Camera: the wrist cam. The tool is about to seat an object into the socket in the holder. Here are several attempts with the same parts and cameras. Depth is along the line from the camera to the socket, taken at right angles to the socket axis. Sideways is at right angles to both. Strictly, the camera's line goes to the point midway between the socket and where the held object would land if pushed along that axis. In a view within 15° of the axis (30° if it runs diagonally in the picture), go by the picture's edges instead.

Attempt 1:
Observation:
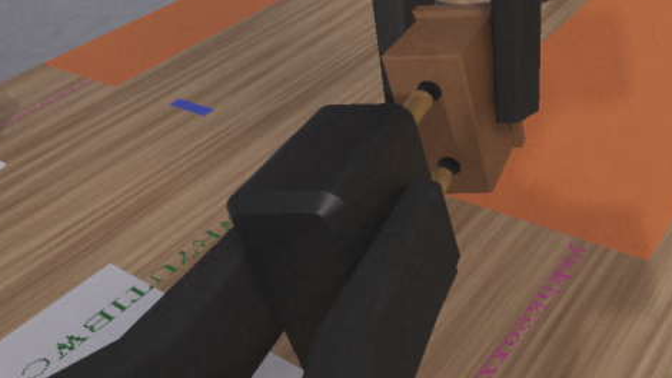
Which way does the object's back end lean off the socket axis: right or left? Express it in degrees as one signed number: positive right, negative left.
0
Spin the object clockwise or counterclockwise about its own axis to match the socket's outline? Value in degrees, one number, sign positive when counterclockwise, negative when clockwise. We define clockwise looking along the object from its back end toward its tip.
0
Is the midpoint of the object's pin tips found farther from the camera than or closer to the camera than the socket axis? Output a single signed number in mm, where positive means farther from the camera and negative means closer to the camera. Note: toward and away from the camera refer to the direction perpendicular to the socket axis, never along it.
0.1
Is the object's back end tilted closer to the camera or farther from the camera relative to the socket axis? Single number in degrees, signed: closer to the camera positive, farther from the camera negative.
0
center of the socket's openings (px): (439, 129)
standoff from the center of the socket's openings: 2.8 mm

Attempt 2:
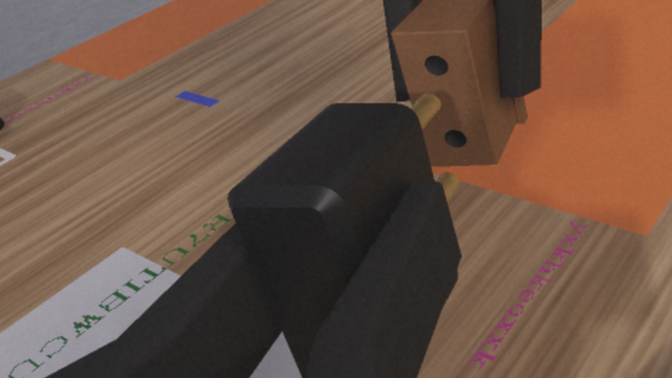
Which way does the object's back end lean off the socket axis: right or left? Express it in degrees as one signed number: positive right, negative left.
-4
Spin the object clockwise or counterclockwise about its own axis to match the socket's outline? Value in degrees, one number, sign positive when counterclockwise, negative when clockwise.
0
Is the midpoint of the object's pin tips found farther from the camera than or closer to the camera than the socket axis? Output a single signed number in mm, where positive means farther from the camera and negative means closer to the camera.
0.9
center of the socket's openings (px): (446, 103)
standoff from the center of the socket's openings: 10.7 mm

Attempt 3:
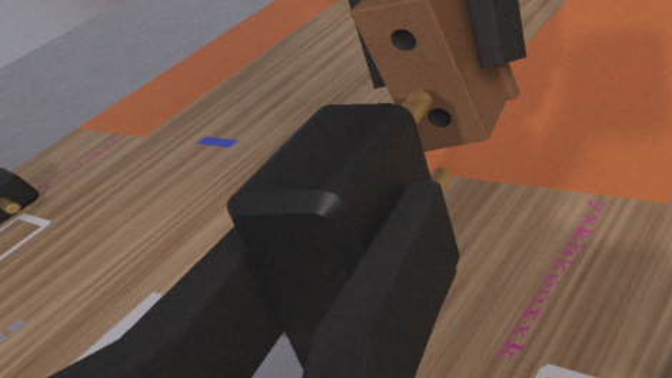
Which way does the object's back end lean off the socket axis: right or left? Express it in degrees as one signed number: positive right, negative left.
-2
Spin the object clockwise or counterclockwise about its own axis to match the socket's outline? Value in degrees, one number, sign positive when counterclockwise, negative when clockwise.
9
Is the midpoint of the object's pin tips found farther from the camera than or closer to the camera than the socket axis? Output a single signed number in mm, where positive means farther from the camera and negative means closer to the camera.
7.2
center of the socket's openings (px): (422, 80)
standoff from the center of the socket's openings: 5.7 mm

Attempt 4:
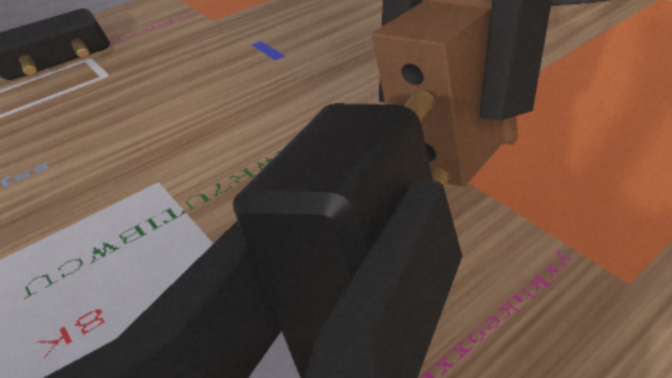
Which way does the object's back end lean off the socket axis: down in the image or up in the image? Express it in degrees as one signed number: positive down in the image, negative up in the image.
9
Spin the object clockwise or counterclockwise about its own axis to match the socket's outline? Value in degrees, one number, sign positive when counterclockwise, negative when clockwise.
-1
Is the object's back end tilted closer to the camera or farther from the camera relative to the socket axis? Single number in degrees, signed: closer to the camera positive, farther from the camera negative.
7
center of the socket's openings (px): (419, 114)
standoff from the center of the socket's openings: 2.1 mm

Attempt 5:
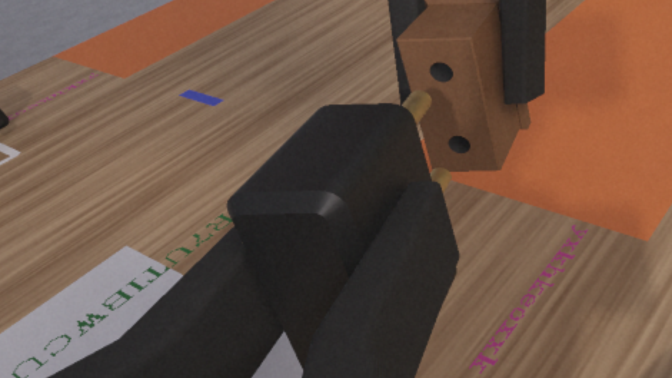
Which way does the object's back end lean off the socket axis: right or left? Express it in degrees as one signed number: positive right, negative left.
0
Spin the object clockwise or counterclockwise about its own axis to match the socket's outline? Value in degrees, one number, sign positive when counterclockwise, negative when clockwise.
0
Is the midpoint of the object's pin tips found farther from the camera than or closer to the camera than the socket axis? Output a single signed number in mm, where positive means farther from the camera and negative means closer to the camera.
0.0
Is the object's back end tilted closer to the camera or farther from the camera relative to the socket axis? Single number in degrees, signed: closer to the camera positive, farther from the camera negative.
0
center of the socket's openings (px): (450, 109)
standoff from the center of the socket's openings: 10.7 mm

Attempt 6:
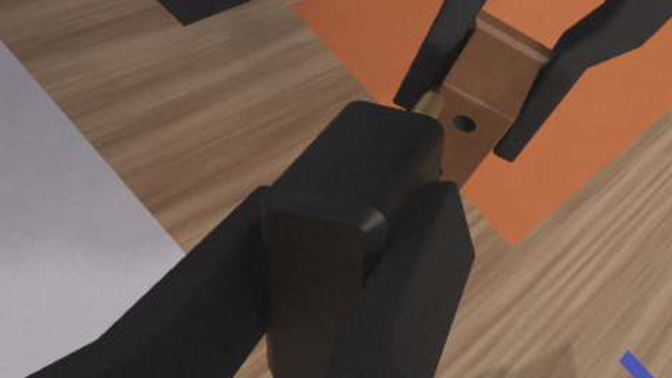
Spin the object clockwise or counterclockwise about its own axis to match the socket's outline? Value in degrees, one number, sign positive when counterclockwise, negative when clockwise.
-21
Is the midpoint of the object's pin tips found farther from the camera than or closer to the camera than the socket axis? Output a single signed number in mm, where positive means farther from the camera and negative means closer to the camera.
-3.9
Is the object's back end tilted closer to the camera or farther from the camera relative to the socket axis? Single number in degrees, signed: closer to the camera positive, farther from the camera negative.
12
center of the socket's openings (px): (447, 147)
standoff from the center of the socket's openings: 2.4 mm

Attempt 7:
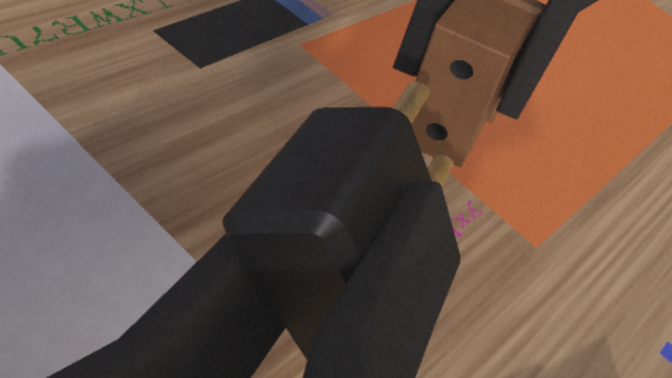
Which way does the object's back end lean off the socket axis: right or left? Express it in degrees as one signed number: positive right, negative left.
2
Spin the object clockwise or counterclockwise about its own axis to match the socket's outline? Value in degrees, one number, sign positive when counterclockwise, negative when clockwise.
-30
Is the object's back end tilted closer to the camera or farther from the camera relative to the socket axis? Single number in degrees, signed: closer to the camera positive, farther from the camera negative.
-1
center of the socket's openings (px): (448, 101)
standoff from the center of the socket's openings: 8.7 mm

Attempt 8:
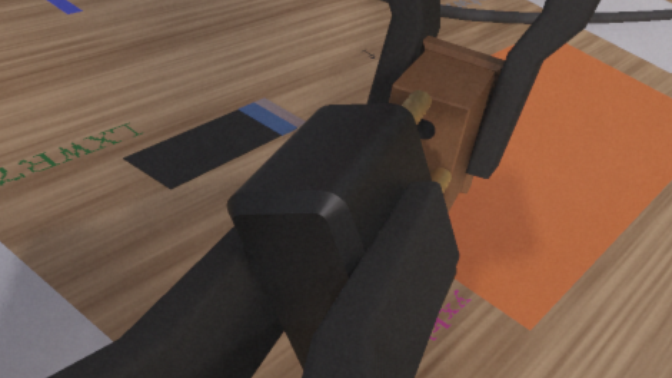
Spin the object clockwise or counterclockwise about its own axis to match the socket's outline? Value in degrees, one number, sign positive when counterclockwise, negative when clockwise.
-23
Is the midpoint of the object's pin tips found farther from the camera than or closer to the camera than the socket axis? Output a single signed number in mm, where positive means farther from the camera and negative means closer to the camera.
-9.4
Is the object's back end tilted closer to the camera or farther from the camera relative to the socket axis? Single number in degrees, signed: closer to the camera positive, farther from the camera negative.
-5
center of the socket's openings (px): (414, 166)
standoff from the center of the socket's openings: 1.3 mm
